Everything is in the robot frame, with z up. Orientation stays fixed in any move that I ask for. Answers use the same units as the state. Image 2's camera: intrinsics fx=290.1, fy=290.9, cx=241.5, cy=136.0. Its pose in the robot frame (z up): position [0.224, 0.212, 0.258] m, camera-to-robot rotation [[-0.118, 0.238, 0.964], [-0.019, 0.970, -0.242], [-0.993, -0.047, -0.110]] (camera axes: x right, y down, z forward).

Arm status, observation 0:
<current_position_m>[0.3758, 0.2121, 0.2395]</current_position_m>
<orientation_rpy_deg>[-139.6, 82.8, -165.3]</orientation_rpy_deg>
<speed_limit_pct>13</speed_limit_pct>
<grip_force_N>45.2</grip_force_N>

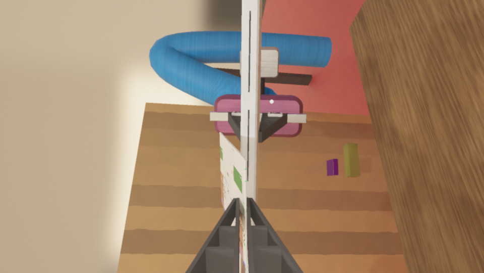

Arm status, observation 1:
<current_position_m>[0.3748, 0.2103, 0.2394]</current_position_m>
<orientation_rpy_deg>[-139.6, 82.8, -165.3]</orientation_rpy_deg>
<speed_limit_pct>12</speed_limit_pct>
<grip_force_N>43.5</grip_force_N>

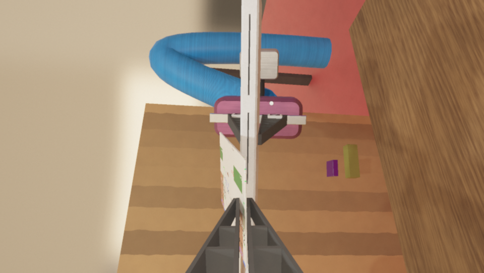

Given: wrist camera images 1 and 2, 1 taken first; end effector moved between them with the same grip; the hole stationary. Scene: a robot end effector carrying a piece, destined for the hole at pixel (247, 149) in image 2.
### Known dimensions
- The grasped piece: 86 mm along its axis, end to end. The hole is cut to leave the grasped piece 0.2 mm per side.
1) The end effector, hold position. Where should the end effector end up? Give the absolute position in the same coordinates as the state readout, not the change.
[0.3748, 0.2103, 0.2394]
